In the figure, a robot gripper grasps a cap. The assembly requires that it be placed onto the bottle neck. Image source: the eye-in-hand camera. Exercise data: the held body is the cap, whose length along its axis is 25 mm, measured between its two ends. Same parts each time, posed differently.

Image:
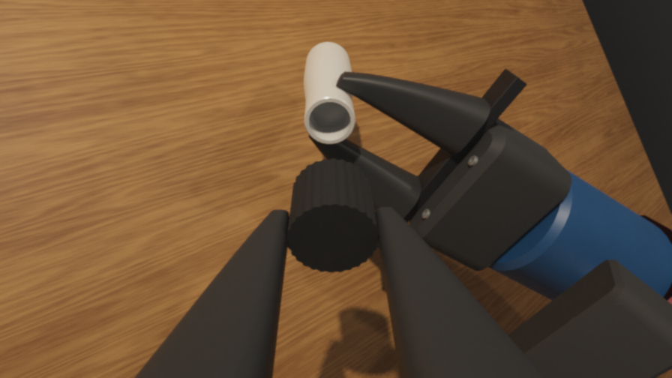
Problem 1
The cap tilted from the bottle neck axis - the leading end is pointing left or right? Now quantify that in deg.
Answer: 0°

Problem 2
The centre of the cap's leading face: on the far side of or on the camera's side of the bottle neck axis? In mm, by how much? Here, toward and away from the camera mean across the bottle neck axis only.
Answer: 8.7 mm to the far side
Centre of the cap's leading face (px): [331, 192]

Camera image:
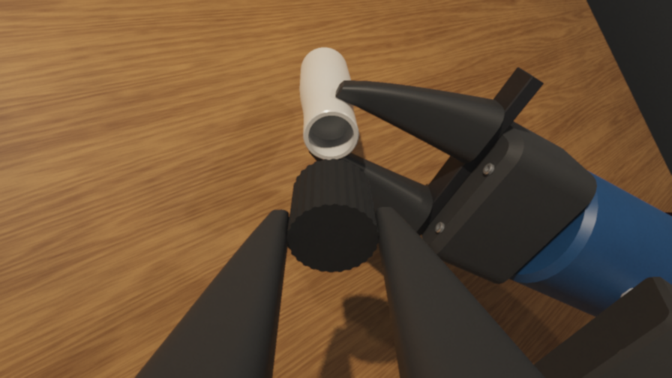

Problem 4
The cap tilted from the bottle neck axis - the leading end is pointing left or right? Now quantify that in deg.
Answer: 2° right

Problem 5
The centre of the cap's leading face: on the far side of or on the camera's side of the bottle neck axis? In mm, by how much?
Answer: 9.2 mm to the far side
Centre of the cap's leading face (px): [331, 192]

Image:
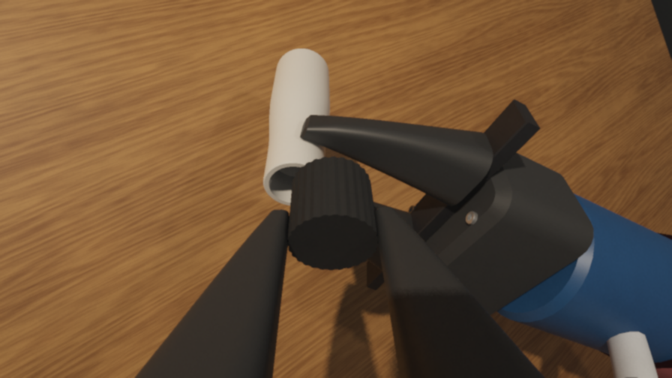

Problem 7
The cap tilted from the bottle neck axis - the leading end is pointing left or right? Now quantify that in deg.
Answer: 0°

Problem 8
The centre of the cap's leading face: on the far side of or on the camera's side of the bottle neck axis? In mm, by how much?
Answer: 1.8 mm to the camera's side
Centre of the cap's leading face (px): [331, 186]

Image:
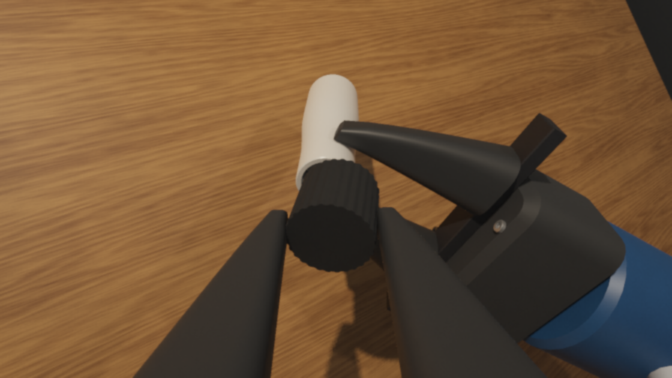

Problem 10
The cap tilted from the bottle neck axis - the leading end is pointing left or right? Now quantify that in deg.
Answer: 7° right
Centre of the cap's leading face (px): [340, 192]

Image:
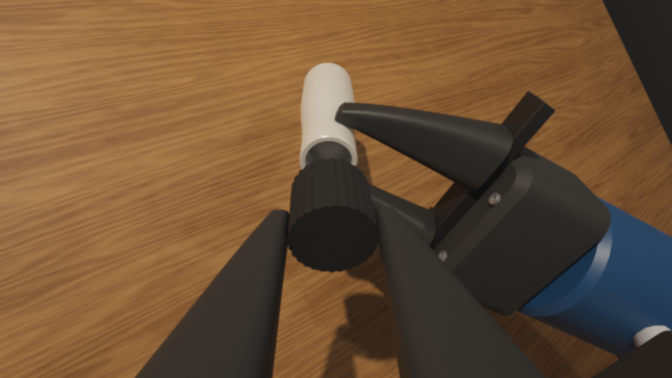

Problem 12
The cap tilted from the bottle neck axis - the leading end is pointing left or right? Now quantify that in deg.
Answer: 2° left

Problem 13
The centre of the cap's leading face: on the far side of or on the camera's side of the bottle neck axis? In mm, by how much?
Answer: 3.8 mm to the far side
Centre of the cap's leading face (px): [330, 191]

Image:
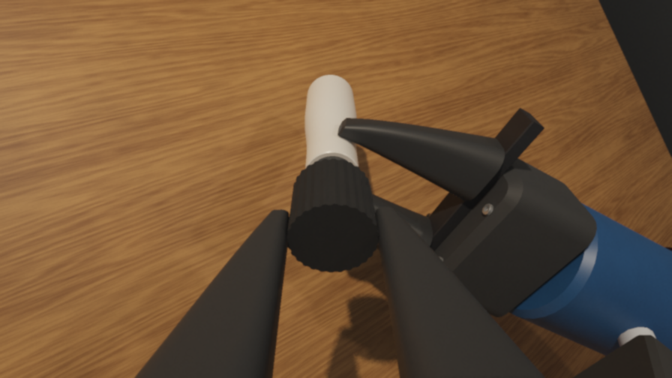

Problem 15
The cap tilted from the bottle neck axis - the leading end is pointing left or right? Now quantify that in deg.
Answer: 0°

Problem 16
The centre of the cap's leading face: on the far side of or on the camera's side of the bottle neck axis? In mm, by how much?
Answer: 5.2 mm to the camera's side
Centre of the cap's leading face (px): [331, 192]

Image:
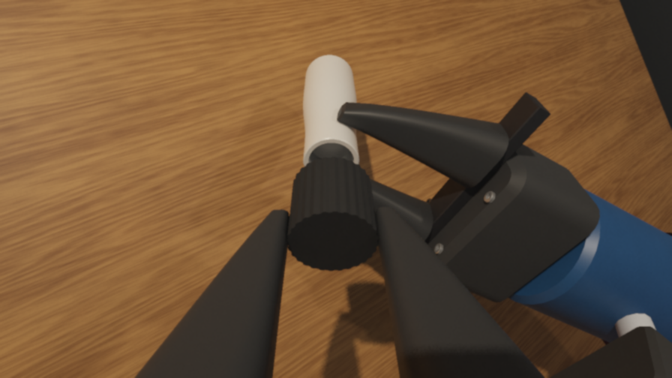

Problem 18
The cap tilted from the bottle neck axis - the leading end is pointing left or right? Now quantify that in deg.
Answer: 0°

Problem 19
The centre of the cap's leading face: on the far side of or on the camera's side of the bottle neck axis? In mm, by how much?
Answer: 2.0 mm to the camera's side
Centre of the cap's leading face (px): [332, 188]

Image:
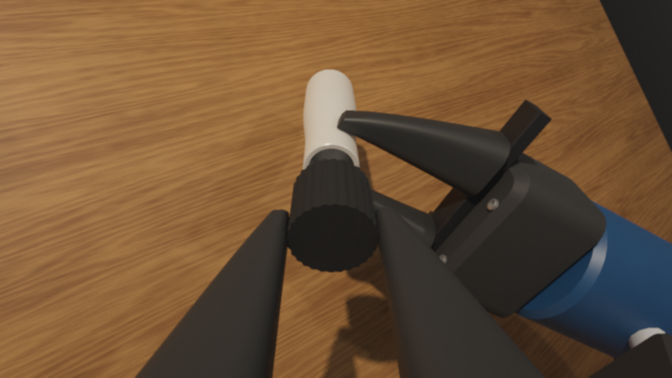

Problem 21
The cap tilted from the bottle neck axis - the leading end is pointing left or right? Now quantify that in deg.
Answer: 0°

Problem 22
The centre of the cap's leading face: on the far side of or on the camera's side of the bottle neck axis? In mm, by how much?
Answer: 0.0 mm
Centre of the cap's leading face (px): [331, 192]
